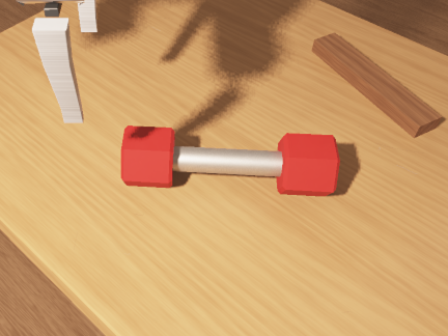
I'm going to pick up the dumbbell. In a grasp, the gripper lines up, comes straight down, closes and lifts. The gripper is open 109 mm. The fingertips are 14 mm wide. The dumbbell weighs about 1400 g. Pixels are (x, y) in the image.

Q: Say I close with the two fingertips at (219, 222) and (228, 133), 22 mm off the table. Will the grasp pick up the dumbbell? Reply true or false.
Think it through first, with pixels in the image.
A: Way in: clear.
The fingers overlap it by 16 mm from their tips.
Width at the pads: 24 mm
Once gripped, the pads press on it head-on.
Weight: about 1400 g
Center of mass: (226, 161), 0 mm horizontally from the middle of where it's gripped
The pads can hold that.
Answer: true
